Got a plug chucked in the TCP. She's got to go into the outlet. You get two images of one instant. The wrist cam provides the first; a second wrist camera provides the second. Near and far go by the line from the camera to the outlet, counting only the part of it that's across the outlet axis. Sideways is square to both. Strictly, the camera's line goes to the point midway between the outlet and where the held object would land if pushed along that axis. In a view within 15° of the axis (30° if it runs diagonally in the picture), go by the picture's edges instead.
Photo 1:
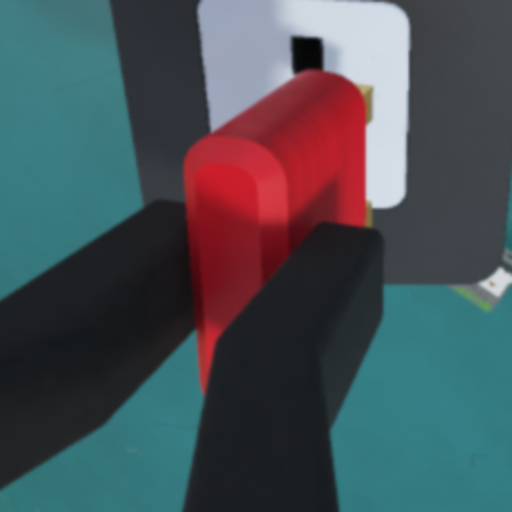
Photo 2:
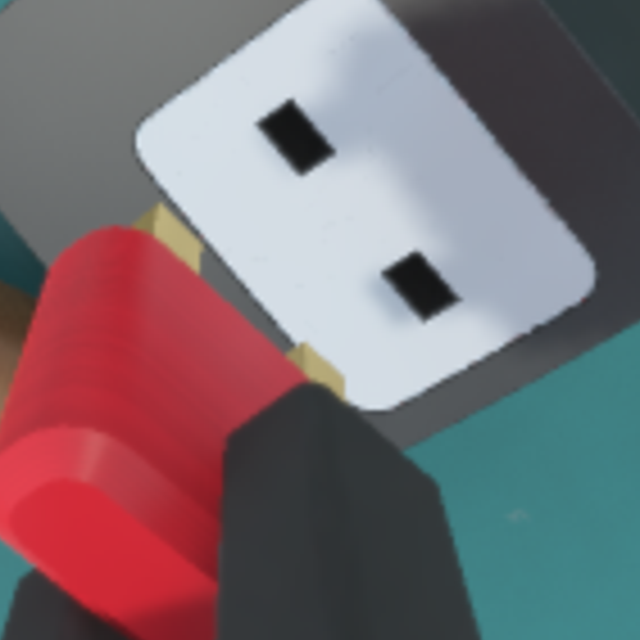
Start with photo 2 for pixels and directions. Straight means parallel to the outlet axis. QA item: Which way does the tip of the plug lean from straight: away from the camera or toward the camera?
The tip leans 11° away from the camera.
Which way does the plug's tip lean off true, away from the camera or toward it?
Away
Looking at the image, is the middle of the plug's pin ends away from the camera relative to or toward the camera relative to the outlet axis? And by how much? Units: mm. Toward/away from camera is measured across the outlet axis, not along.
away, 9 mm
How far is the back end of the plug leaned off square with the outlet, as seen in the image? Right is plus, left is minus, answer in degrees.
15°
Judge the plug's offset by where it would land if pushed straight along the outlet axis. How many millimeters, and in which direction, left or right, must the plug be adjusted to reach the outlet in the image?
5 mm, right
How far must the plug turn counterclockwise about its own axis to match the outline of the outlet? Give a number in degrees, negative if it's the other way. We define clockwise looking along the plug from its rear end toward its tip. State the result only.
-1
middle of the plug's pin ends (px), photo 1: (362, 158)
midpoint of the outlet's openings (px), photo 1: (309, 109)
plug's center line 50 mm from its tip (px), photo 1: (243, 286)
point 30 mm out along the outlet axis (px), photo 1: (292, 198)
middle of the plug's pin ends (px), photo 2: (240, 301)
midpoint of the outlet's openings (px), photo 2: (358, 213)
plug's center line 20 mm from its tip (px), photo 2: (234, 403)
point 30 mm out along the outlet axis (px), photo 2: (272, 354)
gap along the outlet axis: 14 mm
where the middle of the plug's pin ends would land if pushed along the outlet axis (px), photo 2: (280, 243)
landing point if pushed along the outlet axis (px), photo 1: (366, 121)
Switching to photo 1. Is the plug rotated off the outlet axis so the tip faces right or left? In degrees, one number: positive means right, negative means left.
16
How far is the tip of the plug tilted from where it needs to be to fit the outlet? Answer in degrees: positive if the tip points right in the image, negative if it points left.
+16°
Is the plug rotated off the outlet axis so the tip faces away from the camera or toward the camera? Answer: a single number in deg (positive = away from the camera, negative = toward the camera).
8
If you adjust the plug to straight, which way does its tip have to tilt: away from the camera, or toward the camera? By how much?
Toward the camera, 8 degrees
